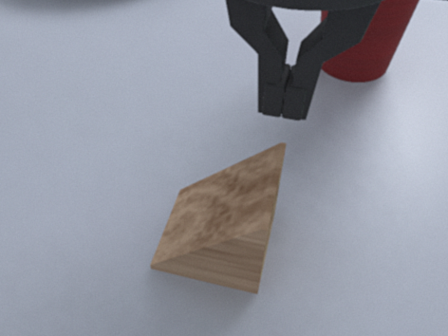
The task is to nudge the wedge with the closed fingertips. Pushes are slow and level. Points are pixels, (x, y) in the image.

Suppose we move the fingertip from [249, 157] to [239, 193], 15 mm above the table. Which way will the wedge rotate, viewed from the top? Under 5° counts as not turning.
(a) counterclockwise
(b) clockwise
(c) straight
c
